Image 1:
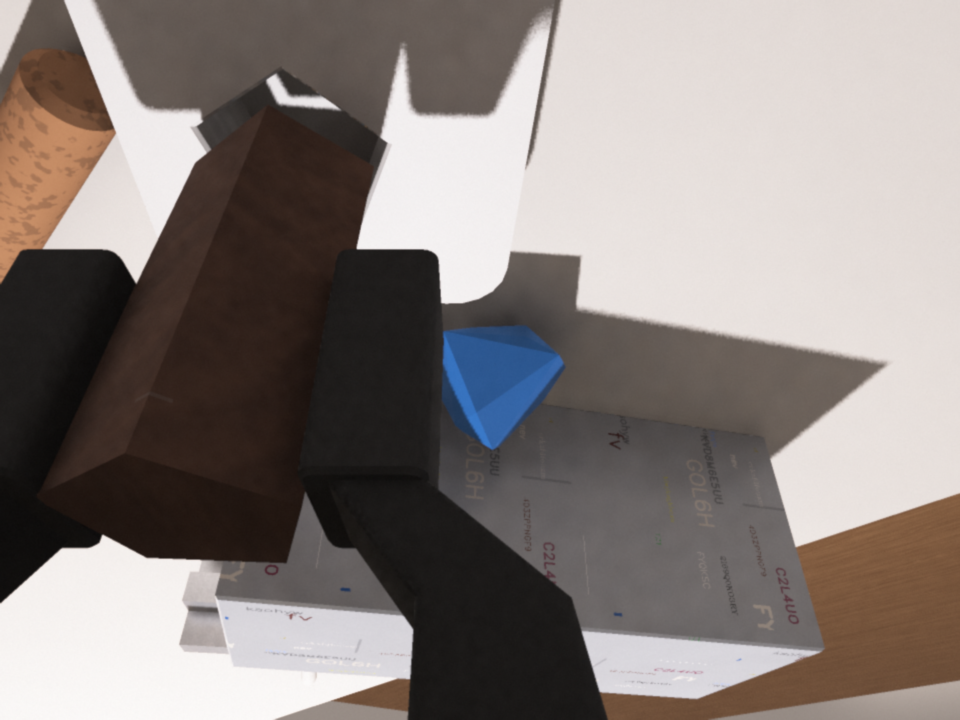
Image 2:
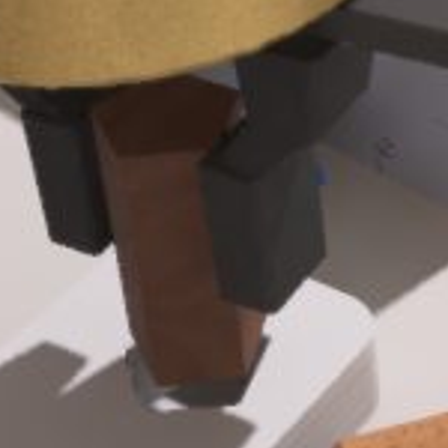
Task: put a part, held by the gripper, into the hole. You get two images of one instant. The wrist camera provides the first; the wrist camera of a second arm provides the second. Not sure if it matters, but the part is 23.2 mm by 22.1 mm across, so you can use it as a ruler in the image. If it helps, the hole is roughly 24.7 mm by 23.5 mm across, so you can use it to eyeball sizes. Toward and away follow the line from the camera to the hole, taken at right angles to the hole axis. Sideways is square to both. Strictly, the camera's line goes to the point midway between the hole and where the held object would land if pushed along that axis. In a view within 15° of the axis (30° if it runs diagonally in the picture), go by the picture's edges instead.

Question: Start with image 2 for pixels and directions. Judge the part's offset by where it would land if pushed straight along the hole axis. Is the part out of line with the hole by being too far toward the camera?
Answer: No
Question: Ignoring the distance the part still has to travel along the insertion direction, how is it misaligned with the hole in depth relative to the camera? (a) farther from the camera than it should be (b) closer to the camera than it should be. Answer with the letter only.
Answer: a
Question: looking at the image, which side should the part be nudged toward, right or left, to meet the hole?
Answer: left
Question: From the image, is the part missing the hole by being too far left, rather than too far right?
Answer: No
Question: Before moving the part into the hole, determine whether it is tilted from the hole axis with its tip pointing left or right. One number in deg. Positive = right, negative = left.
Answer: -1
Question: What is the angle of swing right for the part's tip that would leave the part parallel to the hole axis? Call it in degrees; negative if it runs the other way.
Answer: +1
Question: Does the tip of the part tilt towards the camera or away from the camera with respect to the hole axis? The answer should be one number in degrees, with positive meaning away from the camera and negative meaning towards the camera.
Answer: +1
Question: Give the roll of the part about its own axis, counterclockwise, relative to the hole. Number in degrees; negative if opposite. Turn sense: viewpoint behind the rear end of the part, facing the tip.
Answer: +5
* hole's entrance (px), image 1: (296, 162)
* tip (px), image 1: (290, 188)
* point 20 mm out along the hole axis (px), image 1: (264, 268)
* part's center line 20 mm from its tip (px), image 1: (254, 298)
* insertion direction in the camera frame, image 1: [0.02, -0.79, 0.61]
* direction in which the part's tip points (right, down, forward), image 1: [0.04, -0.79, 0.61]
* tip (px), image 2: (199, 339)
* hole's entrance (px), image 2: (195, 360)
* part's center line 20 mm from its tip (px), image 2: (186, 248)
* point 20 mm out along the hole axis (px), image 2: (180, 269)
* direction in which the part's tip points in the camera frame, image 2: [0.06, 0.83, 0.55]
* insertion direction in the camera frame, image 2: [0.07, 0.84, 0.54]
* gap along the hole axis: 3.5 mm
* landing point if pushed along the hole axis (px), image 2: (202, 355)
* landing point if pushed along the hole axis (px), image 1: (295, 171)
